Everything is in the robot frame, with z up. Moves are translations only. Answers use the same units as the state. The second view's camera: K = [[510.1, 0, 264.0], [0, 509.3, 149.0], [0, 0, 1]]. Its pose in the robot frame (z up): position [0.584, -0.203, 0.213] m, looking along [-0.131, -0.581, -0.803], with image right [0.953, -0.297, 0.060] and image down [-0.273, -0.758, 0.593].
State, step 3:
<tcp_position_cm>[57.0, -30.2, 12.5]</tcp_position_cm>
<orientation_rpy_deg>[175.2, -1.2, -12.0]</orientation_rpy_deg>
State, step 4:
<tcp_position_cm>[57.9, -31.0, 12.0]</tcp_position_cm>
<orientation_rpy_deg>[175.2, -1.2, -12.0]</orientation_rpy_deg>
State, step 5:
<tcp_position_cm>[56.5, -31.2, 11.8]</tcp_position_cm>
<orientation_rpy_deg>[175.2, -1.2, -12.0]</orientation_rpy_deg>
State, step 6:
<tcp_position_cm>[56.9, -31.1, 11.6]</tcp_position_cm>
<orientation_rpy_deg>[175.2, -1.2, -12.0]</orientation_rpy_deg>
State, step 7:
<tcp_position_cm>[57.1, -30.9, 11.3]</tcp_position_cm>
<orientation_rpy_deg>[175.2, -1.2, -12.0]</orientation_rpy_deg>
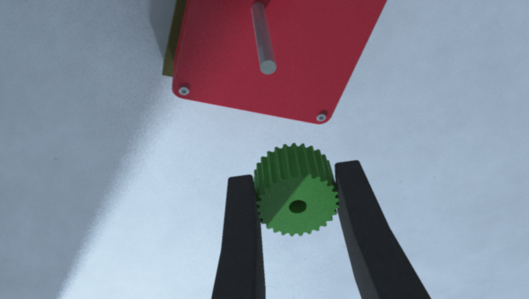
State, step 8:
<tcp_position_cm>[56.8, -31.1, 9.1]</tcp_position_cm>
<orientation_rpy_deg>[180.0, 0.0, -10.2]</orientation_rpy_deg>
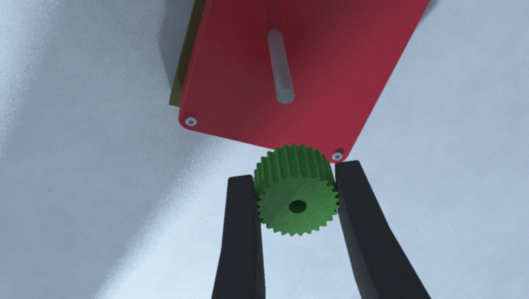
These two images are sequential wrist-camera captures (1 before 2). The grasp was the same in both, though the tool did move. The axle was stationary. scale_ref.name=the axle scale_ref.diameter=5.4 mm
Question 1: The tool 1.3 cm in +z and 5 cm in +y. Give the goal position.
[56.8, -26.1, 10.4]
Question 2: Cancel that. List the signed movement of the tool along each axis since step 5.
[0.3, 0.1, -2.7]
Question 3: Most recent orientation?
[180.0, 0.0, -10.2]
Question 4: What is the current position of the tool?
[56.8, -31.1, 9.1]
